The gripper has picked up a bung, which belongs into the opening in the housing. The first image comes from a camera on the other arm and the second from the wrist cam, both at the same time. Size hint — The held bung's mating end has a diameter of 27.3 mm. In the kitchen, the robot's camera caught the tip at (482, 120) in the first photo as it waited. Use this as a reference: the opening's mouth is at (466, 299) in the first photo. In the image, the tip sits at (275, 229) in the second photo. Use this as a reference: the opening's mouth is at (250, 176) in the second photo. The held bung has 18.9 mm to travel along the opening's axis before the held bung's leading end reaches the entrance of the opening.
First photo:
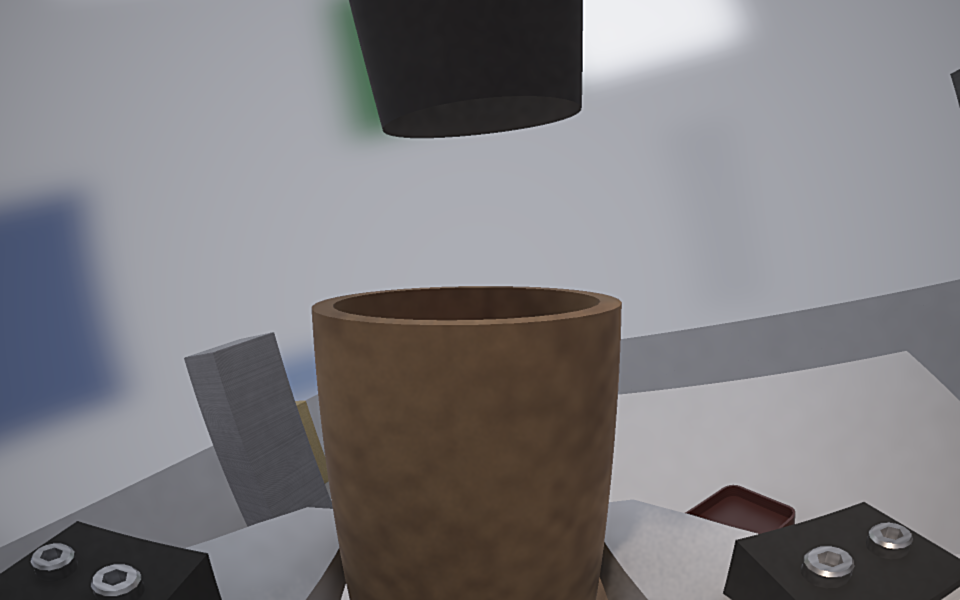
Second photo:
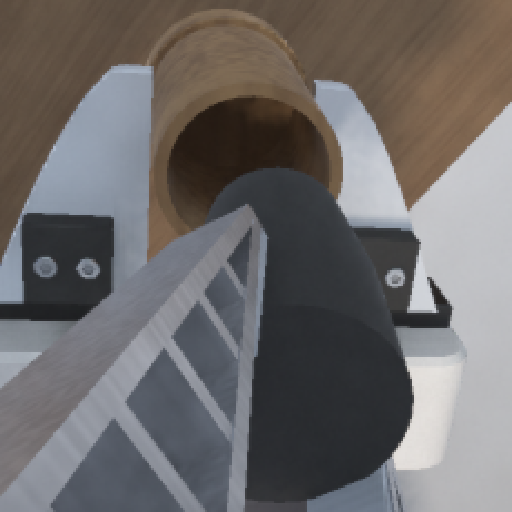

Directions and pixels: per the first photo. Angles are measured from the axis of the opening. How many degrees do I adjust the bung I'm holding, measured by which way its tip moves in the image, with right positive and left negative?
-5.8°
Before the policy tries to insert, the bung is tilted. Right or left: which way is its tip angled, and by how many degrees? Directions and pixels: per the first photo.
Right, 5.8 degrees
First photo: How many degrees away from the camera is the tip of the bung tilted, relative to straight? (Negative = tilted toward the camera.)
4.7°
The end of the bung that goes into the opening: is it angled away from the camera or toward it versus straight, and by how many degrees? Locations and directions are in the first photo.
Away from the camera, 4.7°
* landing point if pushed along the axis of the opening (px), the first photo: (484, 300)
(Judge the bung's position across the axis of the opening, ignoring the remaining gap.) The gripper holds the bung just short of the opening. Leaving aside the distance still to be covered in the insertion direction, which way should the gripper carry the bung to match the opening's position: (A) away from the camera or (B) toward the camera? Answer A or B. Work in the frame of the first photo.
A
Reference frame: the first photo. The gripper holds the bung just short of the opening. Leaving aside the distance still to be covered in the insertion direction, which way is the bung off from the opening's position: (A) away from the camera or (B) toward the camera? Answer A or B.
B
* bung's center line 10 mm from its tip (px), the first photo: (471, 32)
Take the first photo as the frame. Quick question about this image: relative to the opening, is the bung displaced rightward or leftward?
It's displaced rightward.
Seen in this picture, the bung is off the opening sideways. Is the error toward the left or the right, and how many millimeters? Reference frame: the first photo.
Toward the right, 1.9 mm
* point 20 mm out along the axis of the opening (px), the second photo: (265, 224)
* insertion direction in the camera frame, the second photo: [-0.18, -0.49, 0.85]
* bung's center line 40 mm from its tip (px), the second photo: (285, 395)
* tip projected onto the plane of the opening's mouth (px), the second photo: (260, 184)
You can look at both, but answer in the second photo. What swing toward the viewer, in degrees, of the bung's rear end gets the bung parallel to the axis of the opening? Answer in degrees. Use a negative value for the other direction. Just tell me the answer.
2.1
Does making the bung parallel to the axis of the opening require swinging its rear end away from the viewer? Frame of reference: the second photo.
no
